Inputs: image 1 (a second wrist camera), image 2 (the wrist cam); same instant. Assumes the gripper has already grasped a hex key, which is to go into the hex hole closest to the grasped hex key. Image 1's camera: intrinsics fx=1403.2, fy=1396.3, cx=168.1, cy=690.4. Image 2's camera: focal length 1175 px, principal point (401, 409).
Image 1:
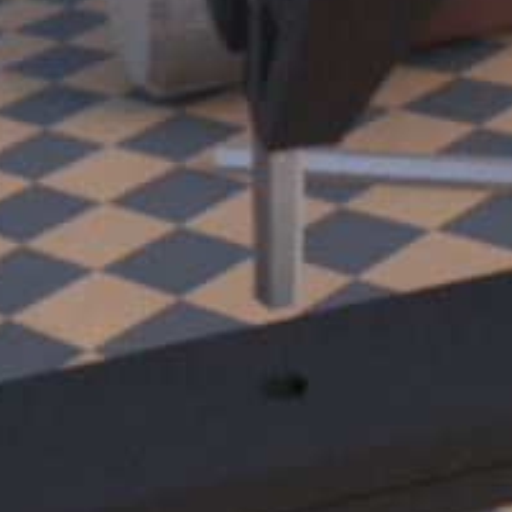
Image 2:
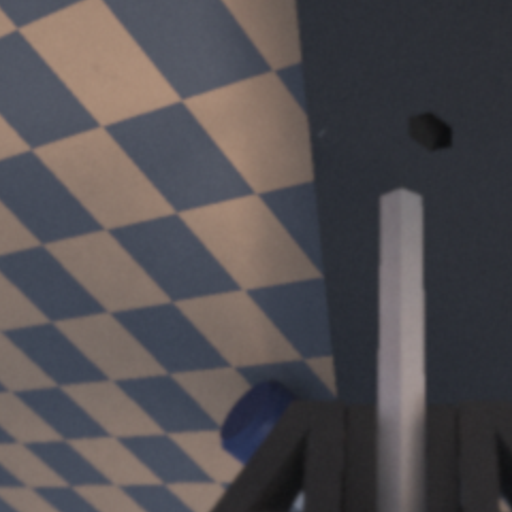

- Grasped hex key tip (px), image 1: (277, 295)
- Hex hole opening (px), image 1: (283, 387)
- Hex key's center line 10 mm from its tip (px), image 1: (277, 187)
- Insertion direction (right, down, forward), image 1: [0.13, 0.74, 0.66]
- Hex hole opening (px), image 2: (430, 132)
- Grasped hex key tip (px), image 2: (401, 202)
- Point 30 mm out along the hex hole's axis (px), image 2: (272, 434)
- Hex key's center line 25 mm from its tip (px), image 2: (401, 496)
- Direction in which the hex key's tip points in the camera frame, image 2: [0.00, -0.84, 0.54]
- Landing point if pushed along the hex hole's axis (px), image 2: (436, 133)
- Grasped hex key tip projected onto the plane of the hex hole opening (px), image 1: (285, 390)
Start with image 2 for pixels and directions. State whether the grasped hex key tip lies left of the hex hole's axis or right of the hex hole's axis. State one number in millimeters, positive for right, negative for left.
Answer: 0.5
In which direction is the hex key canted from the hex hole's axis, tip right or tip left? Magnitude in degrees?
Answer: Left, 19.9°
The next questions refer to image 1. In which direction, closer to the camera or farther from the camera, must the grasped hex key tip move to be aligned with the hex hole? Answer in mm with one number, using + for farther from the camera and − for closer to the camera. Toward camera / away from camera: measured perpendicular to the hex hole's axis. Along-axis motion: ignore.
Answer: 0.5
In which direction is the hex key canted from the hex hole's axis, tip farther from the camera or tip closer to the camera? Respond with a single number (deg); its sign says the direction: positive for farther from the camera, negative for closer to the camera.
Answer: 20.5
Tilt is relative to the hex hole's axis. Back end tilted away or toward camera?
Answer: toward
